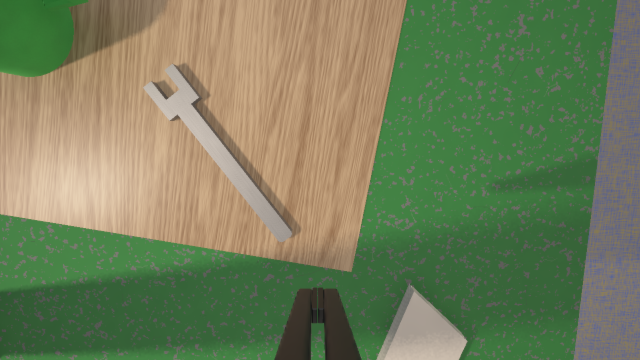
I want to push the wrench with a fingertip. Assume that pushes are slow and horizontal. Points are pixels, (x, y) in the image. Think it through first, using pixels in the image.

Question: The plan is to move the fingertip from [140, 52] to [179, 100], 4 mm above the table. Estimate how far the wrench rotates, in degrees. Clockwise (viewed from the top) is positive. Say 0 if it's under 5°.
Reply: Center of mass: [220, 152]
Looking along the push, its line passes 1 mm left of the center of mass.
That leaves almost no lever to turn it.
Answer: 0
